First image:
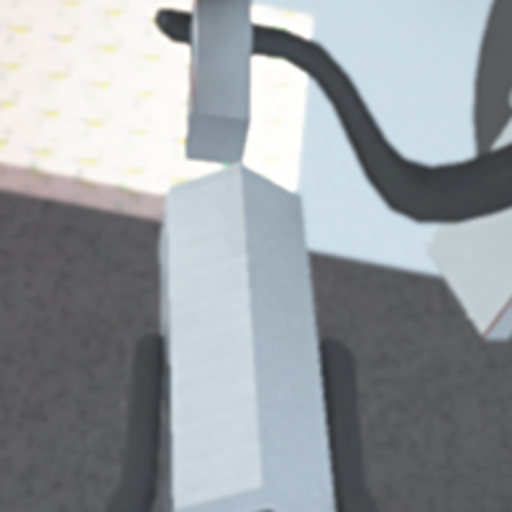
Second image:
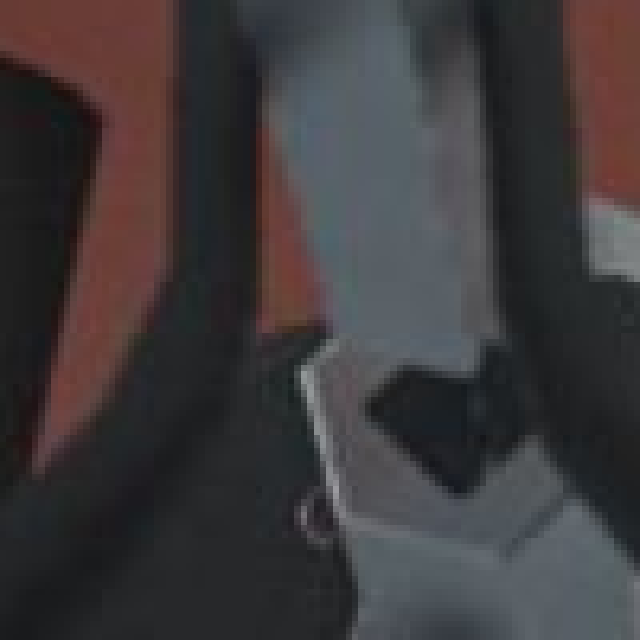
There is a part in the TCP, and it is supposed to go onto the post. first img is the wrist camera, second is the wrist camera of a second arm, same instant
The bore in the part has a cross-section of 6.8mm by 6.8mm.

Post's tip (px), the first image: x=217, y=140
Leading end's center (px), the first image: x=229, y=216
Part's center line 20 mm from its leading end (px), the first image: x=238, y=371
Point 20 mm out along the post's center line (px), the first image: x=212, y=277
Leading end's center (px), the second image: x=459, y=406
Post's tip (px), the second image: x=421, y=294
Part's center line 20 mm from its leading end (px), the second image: x=487, y=551
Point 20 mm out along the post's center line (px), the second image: x=450, y=432
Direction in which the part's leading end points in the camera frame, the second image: [-0.12, -0.47, -0.87]
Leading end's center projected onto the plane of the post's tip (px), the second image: x=446, y=338
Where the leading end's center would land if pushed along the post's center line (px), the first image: x=231, y=154
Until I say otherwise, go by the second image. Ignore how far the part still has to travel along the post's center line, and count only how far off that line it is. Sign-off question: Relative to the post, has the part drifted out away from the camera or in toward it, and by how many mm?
In toward the camera, 2.2 mm
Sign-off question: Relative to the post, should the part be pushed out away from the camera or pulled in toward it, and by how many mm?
Out away from the camera, 2.2 mm
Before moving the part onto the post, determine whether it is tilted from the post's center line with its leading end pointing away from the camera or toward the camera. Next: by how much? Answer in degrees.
Away, 4°
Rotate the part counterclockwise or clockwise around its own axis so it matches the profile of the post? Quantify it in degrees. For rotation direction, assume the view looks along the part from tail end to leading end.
Clockwise, 31°
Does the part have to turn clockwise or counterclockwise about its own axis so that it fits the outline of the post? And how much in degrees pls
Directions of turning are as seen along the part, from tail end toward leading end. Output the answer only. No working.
Clockwise, 31°
